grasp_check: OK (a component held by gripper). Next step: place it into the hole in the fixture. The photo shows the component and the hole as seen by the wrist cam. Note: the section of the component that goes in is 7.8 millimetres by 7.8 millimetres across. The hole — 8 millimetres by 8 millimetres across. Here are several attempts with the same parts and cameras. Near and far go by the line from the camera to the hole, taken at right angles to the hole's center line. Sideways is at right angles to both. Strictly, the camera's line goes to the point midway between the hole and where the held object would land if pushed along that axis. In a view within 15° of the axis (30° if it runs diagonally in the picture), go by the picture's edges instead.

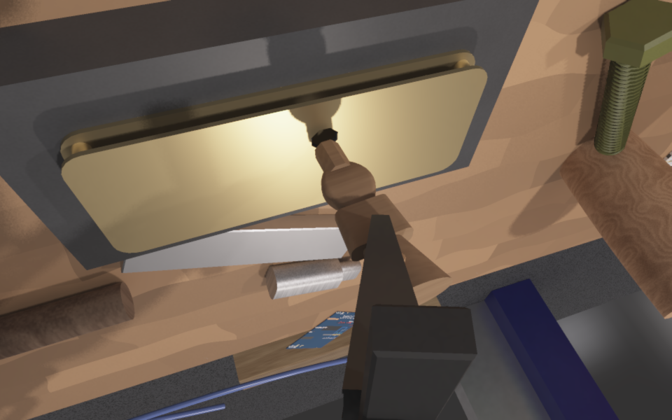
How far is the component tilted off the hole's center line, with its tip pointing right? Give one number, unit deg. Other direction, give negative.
-5

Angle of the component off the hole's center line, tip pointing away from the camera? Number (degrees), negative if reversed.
3

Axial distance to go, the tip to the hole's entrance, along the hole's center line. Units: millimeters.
3.3 mm

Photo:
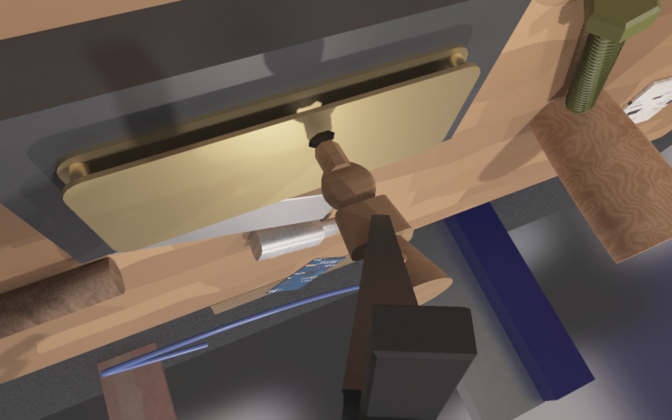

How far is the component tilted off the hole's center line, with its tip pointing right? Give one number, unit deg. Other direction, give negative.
-4

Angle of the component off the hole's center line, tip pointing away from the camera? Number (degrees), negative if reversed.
14

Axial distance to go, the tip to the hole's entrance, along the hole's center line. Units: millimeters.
3.9 mm

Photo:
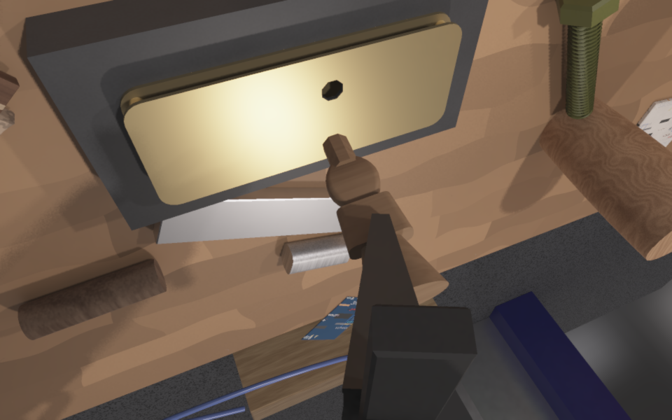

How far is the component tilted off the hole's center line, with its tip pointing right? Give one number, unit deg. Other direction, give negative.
5

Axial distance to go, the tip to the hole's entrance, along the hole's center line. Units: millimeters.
35.3 mm
